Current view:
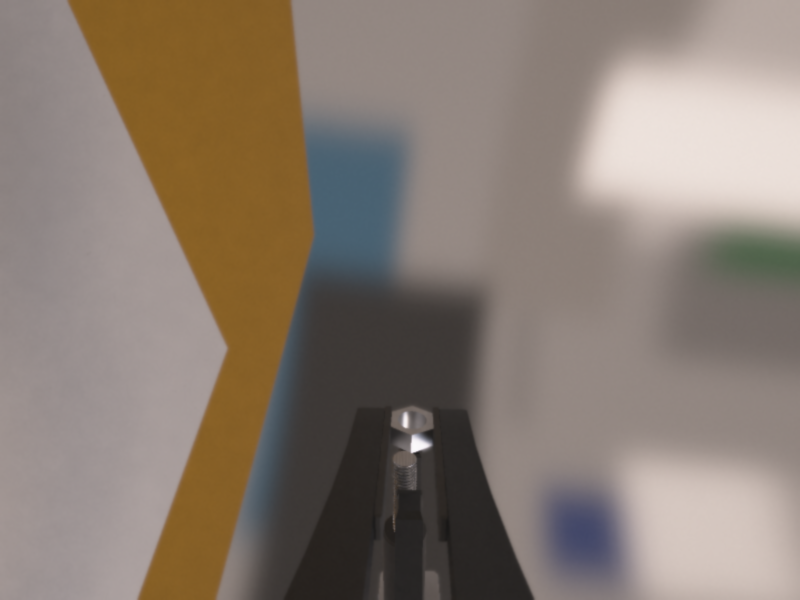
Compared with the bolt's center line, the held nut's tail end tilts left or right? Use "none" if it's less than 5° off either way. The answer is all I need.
none
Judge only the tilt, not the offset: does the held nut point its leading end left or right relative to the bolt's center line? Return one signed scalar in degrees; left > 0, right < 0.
+1.9
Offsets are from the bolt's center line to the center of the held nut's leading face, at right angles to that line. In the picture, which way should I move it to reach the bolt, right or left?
left
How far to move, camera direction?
1.3 mm away from the camera.
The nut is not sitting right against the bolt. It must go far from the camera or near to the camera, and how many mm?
Far from the camera, by 1.3 mm.
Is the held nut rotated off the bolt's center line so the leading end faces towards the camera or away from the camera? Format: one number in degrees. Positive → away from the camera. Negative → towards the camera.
+0.8
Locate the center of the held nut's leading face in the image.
(411, 437)
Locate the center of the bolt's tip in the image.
(404, 458)
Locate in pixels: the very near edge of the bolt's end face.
(404, 466)
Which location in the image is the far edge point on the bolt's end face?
(404, 450)
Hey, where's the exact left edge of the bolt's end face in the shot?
(392, 458)
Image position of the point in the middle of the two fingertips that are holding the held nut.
(412, 416)
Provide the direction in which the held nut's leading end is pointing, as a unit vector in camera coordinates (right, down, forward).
[-0.04, 0.93, 0.38]
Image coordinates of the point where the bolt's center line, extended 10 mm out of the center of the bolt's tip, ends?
(404, 424)
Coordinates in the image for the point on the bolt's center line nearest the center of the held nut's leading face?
(404, 434)
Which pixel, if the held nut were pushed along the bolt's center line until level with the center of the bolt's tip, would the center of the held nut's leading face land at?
(411, 462)
